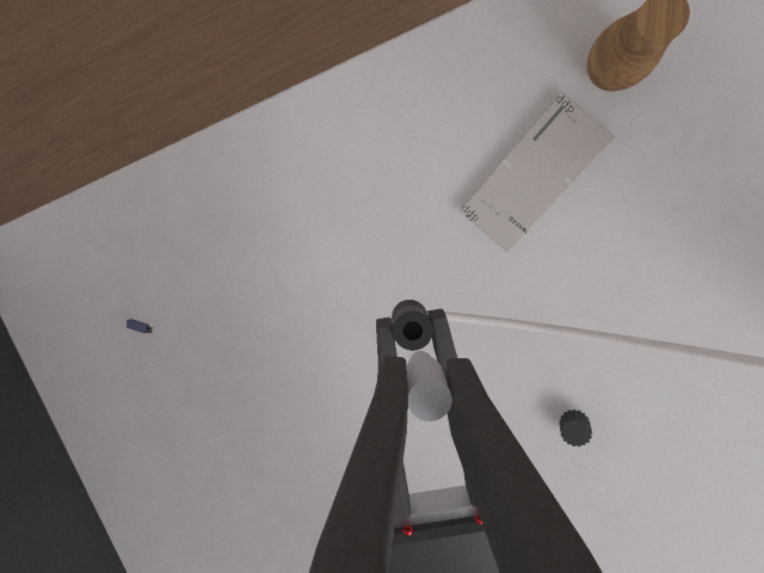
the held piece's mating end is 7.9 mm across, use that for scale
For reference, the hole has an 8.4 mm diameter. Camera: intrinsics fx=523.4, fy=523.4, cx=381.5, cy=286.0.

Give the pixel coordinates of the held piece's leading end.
(420, 362)
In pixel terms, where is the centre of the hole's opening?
(412, 330)
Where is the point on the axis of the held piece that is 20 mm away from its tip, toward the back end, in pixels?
(425, 381)
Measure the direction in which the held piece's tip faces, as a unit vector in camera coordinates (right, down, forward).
[0.01, -0.14, 0.99]
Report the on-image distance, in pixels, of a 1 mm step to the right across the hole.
2.4
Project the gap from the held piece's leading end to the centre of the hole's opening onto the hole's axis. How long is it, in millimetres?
Hard to tell from nearly end-on: probably 29 to 52 mm. A look from the side would settle it.
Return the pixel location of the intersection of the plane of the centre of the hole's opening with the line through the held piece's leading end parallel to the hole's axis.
(412, 330)
